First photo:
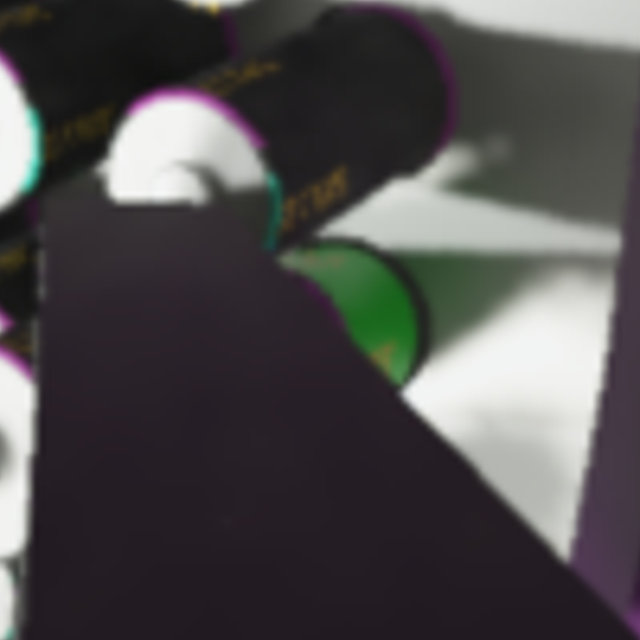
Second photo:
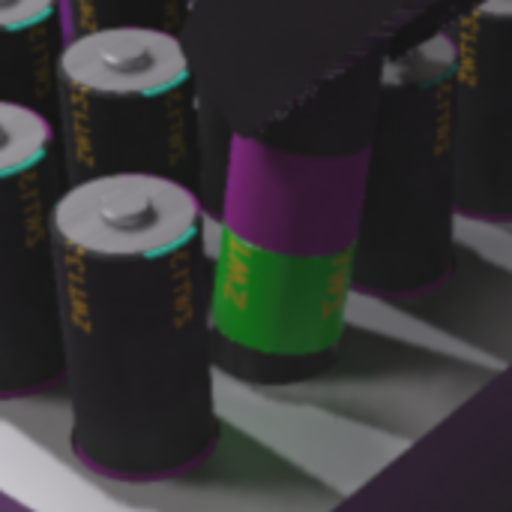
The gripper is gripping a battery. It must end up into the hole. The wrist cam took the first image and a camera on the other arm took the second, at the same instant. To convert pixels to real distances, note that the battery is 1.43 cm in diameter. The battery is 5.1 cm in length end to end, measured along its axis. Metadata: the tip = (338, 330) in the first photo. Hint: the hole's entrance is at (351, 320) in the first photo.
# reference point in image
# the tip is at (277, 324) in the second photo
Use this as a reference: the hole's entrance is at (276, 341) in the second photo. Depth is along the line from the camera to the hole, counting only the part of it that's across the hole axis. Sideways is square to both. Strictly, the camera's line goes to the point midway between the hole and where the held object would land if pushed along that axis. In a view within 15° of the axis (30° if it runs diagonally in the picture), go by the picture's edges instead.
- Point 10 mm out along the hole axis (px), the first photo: (292, 363)
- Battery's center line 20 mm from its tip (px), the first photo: (219, 373)
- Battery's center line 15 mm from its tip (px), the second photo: (294, 200)
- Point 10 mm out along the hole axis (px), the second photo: (273, 268)
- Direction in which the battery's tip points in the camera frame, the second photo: [-0.19, 0.84, 0.51]
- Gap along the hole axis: 2 mm
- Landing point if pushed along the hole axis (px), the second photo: (277, 341)
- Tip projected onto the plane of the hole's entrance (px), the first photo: (353, 320)
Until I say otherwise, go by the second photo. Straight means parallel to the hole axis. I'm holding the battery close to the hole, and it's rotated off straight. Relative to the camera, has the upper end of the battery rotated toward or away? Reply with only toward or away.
away
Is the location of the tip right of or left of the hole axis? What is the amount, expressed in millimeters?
0 mm
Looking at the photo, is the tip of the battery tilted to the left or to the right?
To the left.
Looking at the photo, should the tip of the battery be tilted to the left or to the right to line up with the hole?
To the right.
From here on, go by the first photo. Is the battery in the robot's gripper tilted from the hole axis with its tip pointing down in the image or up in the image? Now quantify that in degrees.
8° down
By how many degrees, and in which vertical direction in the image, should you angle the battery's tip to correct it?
8° up
